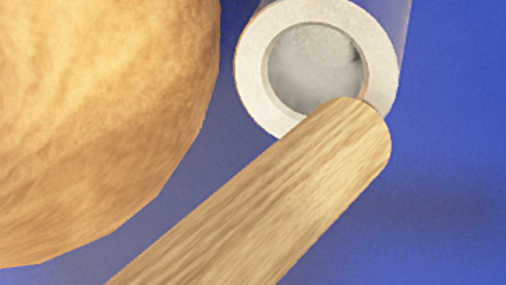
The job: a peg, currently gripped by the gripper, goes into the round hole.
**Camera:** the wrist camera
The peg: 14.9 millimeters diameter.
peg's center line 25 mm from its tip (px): (288, 196)
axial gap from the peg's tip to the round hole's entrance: 3.5 mm
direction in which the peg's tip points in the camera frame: [0.47, -0.23, 0.85]
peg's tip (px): (349, 139)
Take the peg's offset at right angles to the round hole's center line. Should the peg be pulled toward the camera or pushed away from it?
pulled
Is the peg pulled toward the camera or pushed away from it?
pushed
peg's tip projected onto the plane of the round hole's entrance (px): (351, 131)
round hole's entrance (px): (314, 73)
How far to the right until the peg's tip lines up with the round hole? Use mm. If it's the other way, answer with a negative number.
-8.8
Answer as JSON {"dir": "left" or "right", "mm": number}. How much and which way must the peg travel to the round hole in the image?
{"dir": "left", "mm": 8.8}
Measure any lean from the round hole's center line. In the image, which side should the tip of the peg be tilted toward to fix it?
Left
